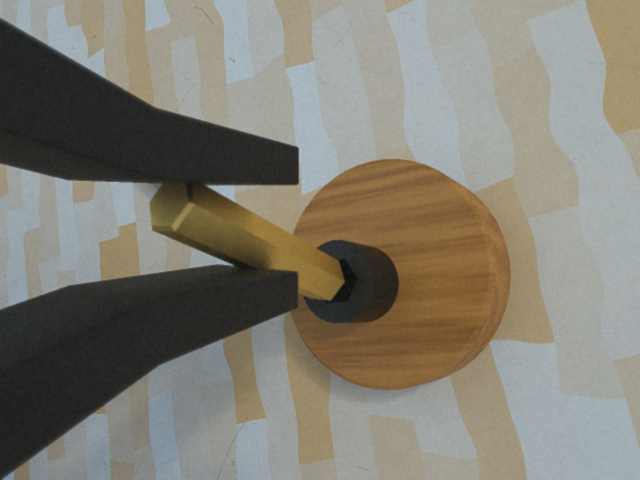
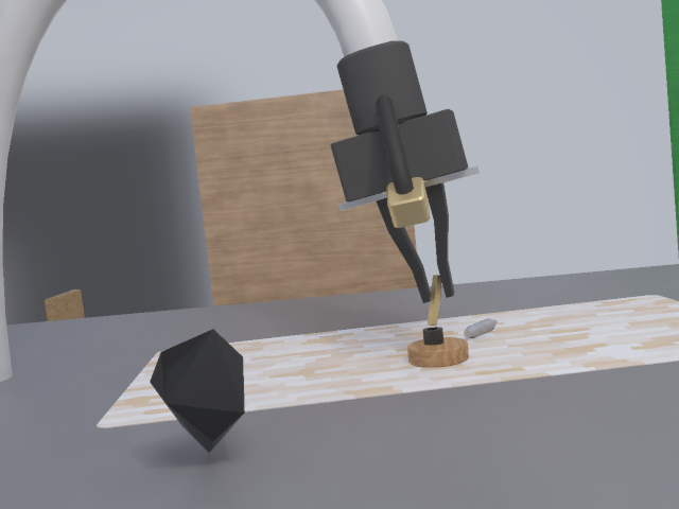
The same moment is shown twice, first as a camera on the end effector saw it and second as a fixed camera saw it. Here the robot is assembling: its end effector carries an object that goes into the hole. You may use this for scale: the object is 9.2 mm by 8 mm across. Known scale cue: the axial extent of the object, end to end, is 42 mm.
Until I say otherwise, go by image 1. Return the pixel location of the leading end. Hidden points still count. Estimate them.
(326, 280)
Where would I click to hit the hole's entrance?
(335, 281)
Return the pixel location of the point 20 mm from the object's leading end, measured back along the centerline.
(265, 250)
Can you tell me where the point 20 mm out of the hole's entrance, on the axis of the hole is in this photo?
(277, 275)
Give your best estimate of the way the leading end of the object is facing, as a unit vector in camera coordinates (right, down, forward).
[0.52, 0.31, 0.79]
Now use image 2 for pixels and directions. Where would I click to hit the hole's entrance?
(432, 329)
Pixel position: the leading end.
(432, 324)
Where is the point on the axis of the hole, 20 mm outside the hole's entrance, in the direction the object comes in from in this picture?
(430, 305)
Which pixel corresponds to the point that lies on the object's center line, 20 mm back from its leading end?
(434, 301)
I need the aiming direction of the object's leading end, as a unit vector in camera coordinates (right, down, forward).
[-0.10, 0.99, 0.10]
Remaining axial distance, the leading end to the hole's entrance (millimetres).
3.7 mm
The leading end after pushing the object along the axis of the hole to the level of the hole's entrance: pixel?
(432, 329)
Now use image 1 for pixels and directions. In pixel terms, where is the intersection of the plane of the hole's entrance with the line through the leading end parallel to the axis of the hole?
(335, 281)
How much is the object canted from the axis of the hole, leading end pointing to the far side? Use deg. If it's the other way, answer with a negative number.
-2
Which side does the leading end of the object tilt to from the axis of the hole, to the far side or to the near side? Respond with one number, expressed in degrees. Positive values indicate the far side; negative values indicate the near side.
-2
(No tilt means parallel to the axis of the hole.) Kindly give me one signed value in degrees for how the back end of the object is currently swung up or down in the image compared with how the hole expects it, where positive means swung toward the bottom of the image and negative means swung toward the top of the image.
-12°
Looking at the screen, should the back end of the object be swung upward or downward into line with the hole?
downward
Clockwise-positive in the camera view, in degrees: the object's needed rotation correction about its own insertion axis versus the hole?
-10°
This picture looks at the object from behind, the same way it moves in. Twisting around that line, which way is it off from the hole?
Clockwise.
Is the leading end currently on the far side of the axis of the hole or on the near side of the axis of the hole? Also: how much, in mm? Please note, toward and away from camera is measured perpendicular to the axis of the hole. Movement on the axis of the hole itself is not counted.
0.0 mm
